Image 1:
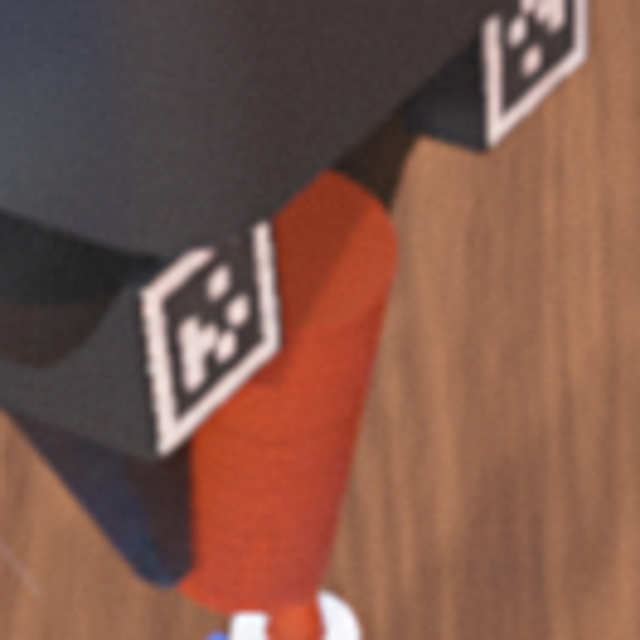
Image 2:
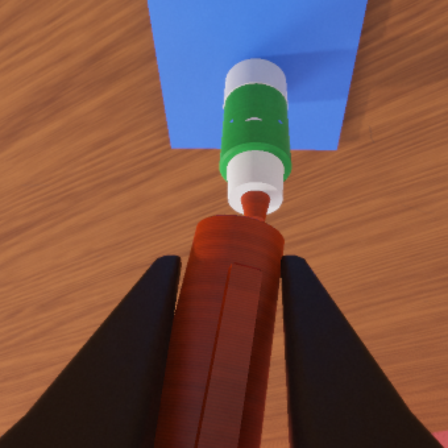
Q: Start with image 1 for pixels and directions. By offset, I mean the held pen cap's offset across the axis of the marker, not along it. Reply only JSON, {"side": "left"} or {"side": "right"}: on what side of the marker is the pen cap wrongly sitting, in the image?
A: {"side": "left"}
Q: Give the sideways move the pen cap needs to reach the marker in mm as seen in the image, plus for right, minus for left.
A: +5.5 mm
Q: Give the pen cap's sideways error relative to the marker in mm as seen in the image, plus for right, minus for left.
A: -5.5 mm
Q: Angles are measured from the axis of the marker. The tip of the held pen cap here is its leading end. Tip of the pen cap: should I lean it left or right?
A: Right.
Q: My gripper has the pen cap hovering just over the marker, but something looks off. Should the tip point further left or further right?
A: Further right.
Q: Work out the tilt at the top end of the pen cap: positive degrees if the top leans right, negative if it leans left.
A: +4°
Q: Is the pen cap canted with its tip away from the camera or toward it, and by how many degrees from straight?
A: Tip away from the camera, 12°
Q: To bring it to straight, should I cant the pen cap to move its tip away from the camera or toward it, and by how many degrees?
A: Tip toward the camera, 12°
